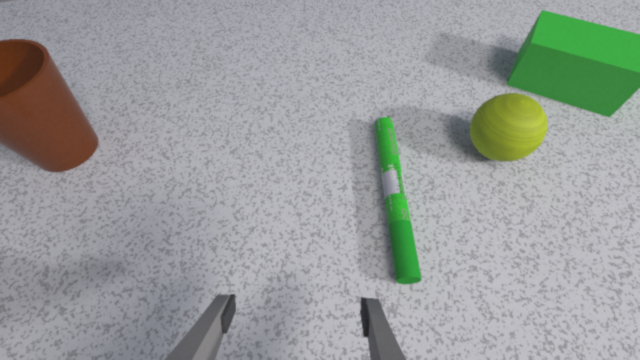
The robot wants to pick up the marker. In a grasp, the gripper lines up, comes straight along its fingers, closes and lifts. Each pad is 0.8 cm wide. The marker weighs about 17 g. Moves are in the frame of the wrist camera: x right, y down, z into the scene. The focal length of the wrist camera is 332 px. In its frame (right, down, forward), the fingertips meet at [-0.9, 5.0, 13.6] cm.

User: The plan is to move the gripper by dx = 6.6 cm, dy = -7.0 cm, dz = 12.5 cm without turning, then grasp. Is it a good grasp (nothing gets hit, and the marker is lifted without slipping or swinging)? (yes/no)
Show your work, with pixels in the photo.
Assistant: Open fingertips: [359, 154] and [424, 155]
Their height above the table: 1.7 cm
Way in: clear.
The fingers overlap it by 0.2 cm from their tips.
They meet a corner or a slope.
That's too steep for friction to hold.
Answer: no
